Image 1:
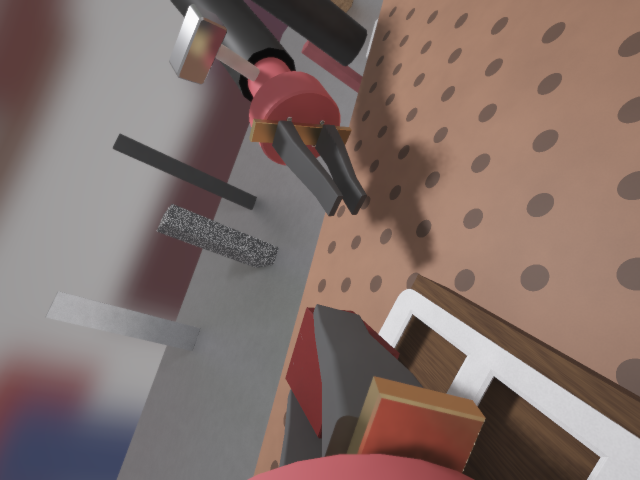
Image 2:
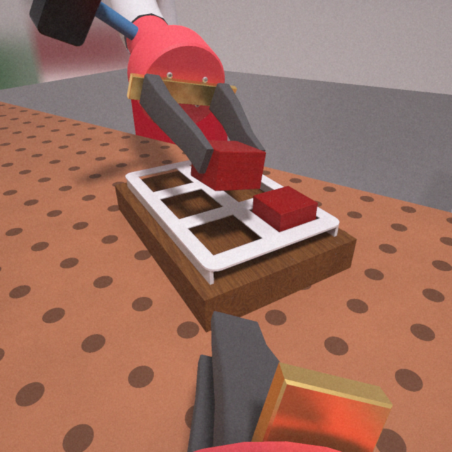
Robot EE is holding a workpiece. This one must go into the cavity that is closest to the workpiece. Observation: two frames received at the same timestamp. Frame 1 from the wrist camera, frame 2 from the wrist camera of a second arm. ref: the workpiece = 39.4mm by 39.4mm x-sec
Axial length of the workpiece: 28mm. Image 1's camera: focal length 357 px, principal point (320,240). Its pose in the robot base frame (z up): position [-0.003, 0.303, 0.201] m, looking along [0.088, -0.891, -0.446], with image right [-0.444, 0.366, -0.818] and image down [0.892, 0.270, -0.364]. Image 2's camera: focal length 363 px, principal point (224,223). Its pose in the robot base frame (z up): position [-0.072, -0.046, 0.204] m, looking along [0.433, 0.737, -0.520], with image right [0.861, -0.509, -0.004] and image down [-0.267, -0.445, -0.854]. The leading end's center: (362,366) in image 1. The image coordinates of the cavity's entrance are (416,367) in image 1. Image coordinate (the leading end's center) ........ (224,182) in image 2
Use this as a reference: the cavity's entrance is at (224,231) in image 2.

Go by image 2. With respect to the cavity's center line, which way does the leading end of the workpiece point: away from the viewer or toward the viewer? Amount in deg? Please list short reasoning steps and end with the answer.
If it were straight, the workpiece would be seen about 65° from end-on
It's seen about 75° from end-on
Its back end leans 75 - 65 = 10° away from the viewer, so its leading end points toward the viewer
=> 10° toward

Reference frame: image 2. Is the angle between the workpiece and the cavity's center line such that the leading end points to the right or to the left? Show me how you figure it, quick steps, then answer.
Leading end at (224,182)
20 mm back along its center line: (227,156)
If it were straight, that would be at (224,157)
The difference has a component of 3.5 px to the right
At about 1.34 px/mm, that's 3.5 / 1.34 = 2.6 mm
Its back end leans asin(2.6 / 20) = 7° that way, so its leading end points to the left
=> Left

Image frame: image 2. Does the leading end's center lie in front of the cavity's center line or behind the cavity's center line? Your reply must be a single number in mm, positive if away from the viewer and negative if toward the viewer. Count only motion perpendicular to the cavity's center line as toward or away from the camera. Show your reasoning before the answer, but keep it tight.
Image 2: leading end at (224,182), cavity at (224,231)
Image 1: leading end at (362,366), cavity at (416,367)
Let g be the gap along the axis, d the offset away from image 2's camera, and s the offset to the right in image 2
s ≈ 0.5 mm
In image 2 it looks 38.1 mm out along the axis: 0.84 g + 0.54 d = 38.1
In image 1 it looks 24.5 mm out along the axis: 0.69 g - 0.44 d + 0.58 s = 24.5
Solving: g = 40.2 mm, d = 8.0 mm
=> +8.0

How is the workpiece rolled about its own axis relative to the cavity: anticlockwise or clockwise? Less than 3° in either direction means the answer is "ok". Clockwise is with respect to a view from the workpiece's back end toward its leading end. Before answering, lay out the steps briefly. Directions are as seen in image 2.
Across its leading end, its midline runs from (202,183) to (244,181)
Matched to the cavity, that would run from (202,183) to (244,181)
So it's rolled about 0°
=> ok
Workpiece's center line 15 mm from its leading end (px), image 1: (336,367)
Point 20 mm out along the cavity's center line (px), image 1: (389,360)
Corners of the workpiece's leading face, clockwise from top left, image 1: (353,312), (399,353), (372,430), (332,376)
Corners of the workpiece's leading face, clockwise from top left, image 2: (191,176), (232,174), (259,188), (215,191)
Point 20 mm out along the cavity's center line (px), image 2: (224,210)
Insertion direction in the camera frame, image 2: [0.00, 0.85, 0.52]
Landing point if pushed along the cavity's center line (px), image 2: (224,226)
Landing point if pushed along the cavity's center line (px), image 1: (420,382)

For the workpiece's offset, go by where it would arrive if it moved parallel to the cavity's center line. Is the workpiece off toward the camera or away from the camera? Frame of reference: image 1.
toward the camera

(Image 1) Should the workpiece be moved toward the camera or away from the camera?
away from the camera
